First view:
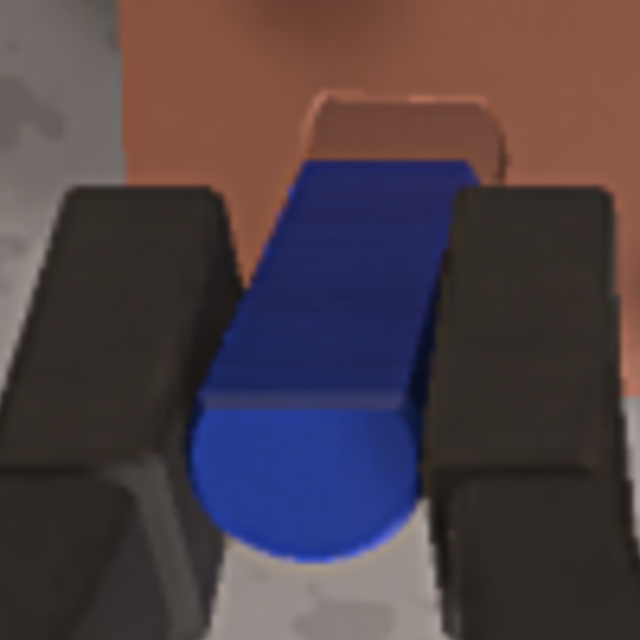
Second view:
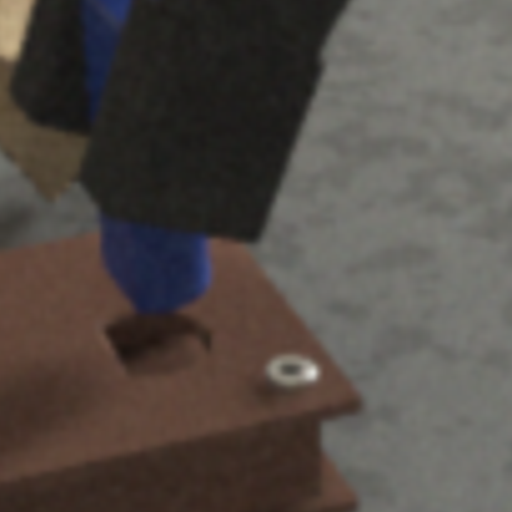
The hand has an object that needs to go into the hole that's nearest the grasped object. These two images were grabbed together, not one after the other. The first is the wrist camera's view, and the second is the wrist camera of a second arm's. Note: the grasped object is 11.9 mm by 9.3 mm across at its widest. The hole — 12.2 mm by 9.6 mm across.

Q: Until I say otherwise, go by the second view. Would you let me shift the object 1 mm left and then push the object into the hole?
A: No. Turn the object 3° clockwise, as seen from its tail end. Then make that move, and slide it straight in.

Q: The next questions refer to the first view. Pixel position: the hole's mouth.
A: (403, 155)

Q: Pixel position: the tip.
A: (389, 208)

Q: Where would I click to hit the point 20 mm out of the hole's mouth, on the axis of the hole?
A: (353, 304)

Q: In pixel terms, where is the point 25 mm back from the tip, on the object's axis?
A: (317, 425)

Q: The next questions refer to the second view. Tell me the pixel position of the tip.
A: (151, 286)

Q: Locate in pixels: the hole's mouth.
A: (147, 342)

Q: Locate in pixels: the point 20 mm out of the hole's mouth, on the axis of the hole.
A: (136, 157)

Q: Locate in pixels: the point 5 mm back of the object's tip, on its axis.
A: (148, 241)

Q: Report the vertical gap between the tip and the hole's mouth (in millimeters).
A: 6 mm

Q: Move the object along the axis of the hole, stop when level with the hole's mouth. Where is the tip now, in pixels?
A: (154, 341)

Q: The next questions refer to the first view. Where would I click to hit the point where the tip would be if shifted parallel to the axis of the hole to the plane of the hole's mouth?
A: (403, 166)

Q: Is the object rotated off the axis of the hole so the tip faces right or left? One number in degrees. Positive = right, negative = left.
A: 0
